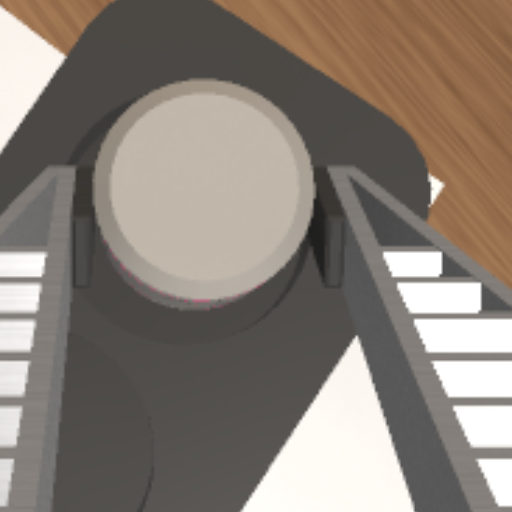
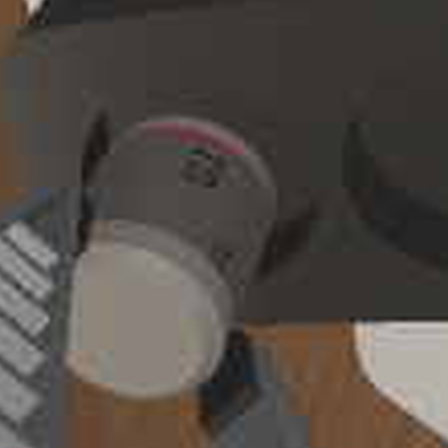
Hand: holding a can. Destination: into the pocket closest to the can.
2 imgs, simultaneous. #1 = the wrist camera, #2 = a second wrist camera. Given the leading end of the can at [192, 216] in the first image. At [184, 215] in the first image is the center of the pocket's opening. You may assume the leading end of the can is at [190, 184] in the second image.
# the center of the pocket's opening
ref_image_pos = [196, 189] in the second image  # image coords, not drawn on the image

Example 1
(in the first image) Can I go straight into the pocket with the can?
Yes. It's lined up and straight, so push it straight in.

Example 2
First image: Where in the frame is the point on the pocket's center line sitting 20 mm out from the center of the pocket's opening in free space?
[189, 199]

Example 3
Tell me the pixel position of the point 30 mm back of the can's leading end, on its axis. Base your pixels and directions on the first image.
[203, 189]

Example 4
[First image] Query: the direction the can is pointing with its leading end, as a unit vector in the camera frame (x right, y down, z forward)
[0.00, 0.11, 0.99]

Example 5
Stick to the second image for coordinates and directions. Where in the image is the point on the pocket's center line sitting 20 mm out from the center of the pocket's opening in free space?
[157, 274]

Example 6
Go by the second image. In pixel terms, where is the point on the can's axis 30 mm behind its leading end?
[129, 317]

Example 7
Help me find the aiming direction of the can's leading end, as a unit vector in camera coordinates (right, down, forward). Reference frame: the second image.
[0.35, -0.62, 0.70]

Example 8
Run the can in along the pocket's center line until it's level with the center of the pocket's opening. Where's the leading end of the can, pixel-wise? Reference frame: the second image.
[190, 183]

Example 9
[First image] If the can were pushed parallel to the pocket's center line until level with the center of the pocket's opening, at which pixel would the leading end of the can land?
[192, 216]

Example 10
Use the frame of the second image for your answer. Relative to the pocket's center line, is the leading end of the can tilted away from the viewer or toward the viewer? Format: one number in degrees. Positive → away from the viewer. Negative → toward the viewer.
0
